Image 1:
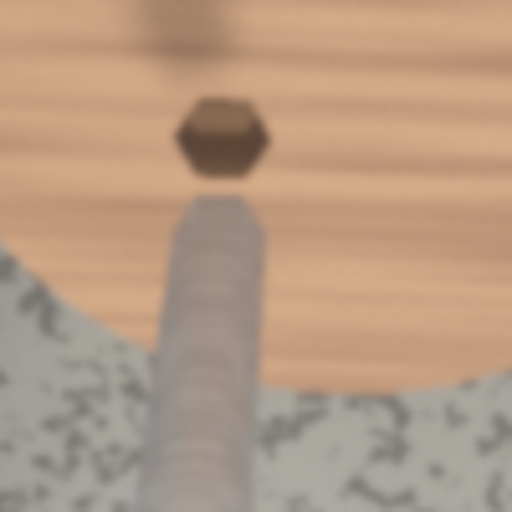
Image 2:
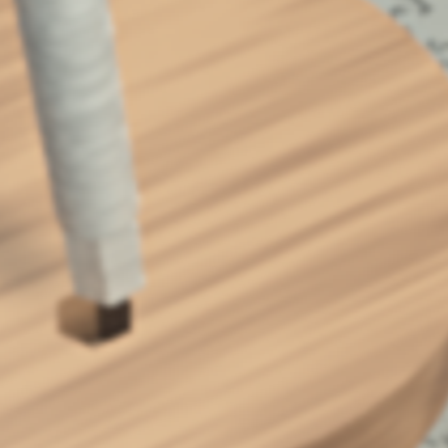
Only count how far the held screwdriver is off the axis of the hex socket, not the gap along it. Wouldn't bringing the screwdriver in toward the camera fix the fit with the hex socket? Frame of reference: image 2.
No

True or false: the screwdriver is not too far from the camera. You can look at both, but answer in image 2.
True

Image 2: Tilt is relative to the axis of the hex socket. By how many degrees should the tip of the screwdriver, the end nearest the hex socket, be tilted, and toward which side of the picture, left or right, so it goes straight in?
5° to the left

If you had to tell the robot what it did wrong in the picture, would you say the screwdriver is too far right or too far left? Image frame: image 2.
I'd say it's too far right.

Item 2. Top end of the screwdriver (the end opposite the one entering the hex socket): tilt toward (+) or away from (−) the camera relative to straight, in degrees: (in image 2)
-3°

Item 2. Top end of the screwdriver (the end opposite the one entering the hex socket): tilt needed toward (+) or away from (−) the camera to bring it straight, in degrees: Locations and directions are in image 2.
3°

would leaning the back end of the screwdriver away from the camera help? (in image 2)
no
